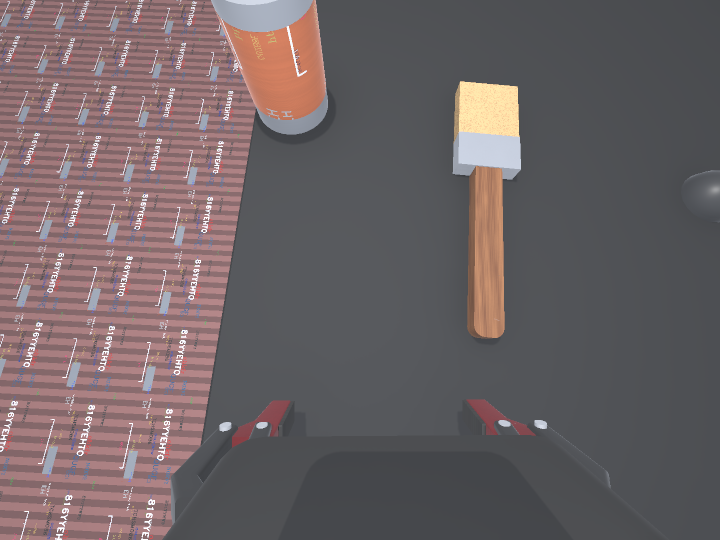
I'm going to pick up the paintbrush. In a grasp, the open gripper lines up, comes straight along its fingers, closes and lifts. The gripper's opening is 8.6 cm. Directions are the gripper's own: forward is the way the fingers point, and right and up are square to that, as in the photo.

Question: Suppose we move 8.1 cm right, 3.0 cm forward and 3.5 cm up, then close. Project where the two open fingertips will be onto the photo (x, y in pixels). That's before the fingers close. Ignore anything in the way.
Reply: (437, 329) and (577, 328)

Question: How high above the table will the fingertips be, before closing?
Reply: 0.6 cm

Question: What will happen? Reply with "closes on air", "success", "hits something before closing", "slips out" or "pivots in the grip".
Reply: success

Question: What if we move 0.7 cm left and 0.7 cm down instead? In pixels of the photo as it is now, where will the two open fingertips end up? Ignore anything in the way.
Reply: (280, 423) and (448, 422)

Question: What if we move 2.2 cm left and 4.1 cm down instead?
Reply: (252, 490) and (420, 489)

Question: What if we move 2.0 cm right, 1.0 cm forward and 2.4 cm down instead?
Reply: (335, 445) and (492, 444)
